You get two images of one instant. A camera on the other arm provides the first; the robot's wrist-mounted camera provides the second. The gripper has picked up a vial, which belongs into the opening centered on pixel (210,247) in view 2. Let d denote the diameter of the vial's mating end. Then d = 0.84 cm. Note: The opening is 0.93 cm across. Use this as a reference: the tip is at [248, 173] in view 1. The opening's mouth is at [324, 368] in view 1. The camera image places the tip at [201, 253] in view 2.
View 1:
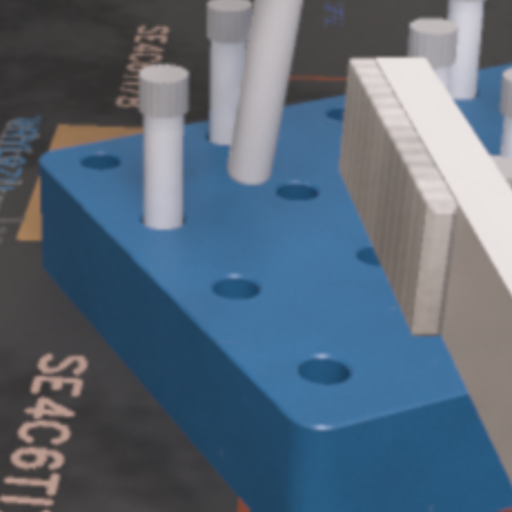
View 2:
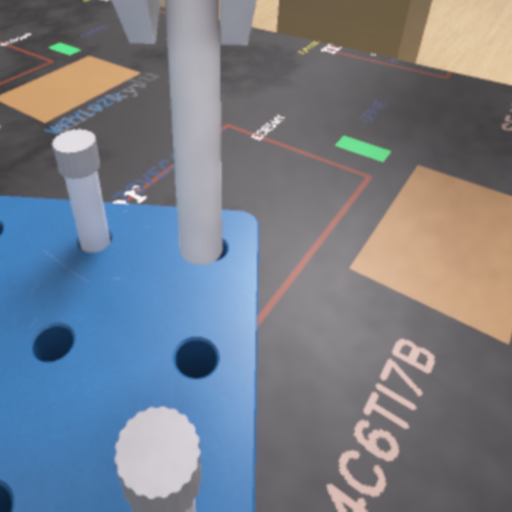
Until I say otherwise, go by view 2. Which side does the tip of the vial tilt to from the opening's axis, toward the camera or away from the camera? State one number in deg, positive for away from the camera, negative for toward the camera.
-11
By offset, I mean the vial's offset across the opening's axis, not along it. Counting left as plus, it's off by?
2.1 mm
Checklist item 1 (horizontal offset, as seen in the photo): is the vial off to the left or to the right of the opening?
Left
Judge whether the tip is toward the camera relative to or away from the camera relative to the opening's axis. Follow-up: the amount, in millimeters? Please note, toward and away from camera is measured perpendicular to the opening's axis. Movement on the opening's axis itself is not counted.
Toward, 27.8 mm
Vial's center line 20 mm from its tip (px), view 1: [264, 83]
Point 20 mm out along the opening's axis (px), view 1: [329, 272]
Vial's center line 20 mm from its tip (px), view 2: [197, 161]
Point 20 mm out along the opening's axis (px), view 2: [209, 192]
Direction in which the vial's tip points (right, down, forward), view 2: [0.04, 0.91, 0.42]
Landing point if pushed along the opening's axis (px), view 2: [203, 336]
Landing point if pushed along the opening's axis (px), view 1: [245, 300]
